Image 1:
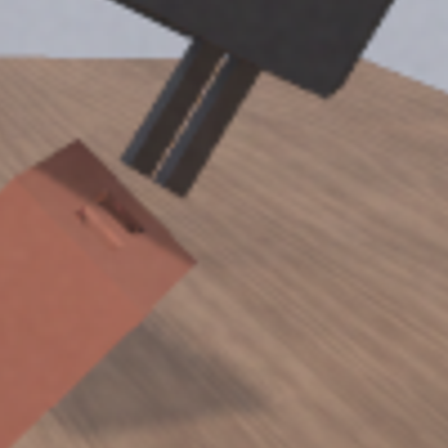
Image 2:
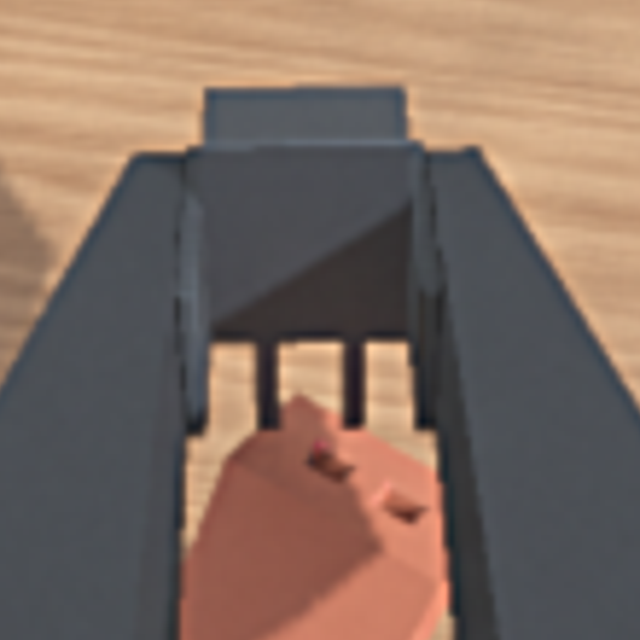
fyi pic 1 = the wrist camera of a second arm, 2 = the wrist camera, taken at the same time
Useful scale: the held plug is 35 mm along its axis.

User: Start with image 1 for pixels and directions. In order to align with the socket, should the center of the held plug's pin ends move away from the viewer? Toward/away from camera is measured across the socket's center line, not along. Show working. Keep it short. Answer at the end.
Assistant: Image 1: tip at [150, 180], socket at [110, 221]
Image 2: tip at [310, 421], socket at [365, 482]
Let g be the gap along the axis, d the offset away from image 1's camera, and s the offset downward in image 1
s ≈ -0.1 mm
In image 1 it looks 5.0 mm out along the axis: 0.96 g + 0.27 d = 5.0
In image 2 it looks -7.1 mm across the axis (right is positive): -0.99 d + 0.16 s = -7.1
Solving: g = 3.2 mm, d = 7.2 mm
Answer: no

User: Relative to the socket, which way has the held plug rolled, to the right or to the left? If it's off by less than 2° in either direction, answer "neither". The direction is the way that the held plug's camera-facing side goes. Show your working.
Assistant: Across its tip, its midline runs from [140, 173] to [161, 186]
Matched to the socket, that would run from [138, 173] to [162, 187]
So it's rolled about 29° to the right
Answer: right

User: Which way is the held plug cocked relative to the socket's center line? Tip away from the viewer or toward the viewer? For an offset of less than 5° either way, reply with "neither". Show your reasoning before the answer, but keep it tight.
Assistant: If it were straight, the held plug would be seen about 76° from end-on
It's seen about 90° from end-on
Its back end leans 90 - 76 = 14° away from the viewer, so its tip points toward the viewer
Answer: toward

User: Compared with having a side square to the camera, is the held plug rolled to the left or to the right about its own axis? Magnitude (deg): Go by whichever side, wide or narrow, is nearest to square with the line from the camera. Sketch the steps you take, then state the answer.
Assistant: Across its tip, its midline runs from [140, 173] to [161, 186]
Square to the camera, that would run from [138, 173] to [162, 187]
So it's rolled about 25° to the right
Answer: right, 25°

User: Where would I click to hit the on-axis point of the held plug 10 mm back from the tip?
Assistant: [210, 81]

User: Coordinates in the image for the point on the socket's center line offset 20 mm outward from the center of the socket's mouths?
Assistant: [276, 58]

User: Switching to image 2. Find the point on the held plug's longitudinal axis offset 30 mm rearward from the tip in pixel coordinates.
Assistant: [305, 159]

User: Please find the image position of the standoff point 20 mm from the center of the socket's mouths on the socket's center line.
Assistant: [439, 315]

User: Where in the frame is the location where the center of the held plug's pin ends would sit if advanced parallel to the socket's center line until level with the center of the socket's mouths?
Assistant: [300, 446]

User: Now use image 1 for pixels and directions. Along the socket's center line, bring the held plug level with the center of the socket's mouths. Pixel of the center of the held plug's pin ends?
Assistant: [125, 205]

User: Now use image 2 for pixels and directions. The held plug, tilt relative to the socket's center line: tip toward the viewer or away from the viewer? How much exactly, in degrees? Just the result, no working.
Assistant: away, 12°

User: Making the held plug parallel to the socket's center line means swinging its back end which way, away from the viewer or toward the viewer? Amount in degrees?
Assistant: away, 12°
